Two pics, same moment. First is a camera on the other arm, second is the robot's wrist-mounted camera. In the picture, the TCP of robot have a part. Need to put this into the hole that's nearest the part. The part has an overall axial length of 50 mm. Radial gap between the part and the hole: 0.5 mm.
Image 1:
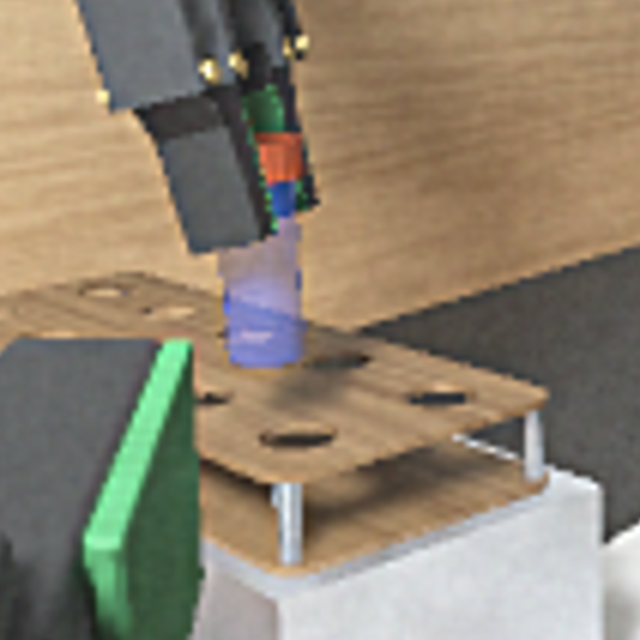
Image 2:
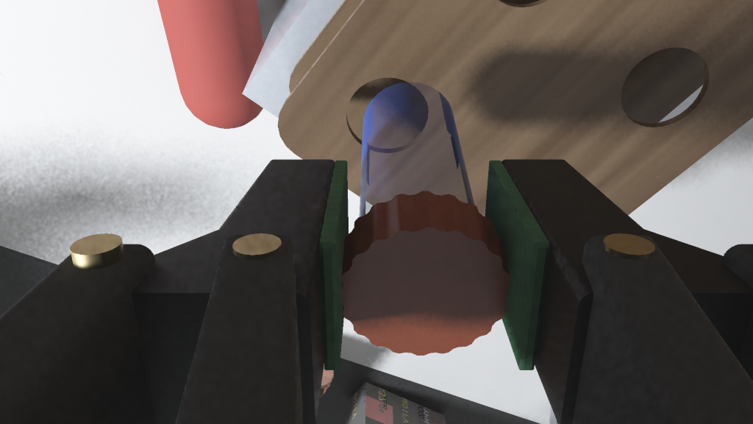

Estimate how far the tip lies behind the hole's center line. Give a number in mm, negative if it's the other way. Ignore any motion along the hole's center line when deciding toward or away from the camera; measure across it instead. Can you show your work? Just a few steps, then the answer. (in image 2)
Image 2: tip at [408, 122], hole at [387, 116]
Image 1: tip at [267, 359], hole at [298, 436]
Let g be the gap along the axis, d the offset away from image 2's camera, and s the offset to the right in image 2
s ≈ 4.2 mm
In image 2 it looks 1.3 mm out along the axis: 0.44 g + 0.9 d - 0.03 s = 1.3
In image 1 it looks 18.1 mm out along the axis: 0.95 g - 0.07 d + 0.31 s = 18.1
Solving: g = 17.2 mm, d = -6.8 mm
Answer: -6.8

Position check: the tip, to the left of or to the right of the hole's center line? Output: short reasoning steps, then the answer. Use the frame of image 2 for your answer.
Tip at [408, 122], hole at [387, 116]
Gap along the axis ≈ 17.2 mm
Pushed straight in, it lands at [404, 87]
Its miss has a component of 19.0 px to the right
Scale that way ≈ 4.49 px/mm
Offset = 19.0 / 4.49 = 4.2 mm
Answer: Right

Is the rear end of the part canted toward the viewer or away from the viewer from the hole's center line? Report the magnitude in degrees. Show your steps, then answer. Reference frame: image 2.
If it were straight, the part would be seen about 27° from end-on
It's seen about 27° from end-on
Its rear end leans 27 - 27 = 0°
Answer: 0 degrees

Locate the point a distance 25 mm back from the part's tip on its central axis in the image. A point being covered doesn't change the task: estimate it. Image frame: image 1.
[259, 251]

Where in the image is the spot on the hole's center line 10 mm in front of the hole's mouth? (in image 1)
[295, 394]

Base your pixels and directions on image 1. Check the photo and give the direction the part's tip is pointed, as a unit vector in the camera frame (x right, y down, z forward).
[0.05, 0.94, 0.34]

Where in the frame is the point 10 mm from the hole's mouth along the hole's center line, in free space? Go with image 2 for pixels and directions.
[388, 137]

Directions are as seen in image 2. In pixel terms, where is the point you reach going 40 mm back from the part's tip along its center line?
[420, 250]

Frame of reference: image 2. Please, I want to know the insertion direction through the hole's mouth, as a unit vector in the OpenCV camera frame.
[0.00, -0.57, 0.82]

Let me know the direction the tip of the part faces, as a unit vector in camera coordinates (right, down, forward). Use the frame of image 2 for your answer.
[0.00, -0.57, 0.82]

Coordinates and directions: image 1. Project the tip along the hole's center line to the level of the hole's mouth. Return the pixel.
[272, 430]
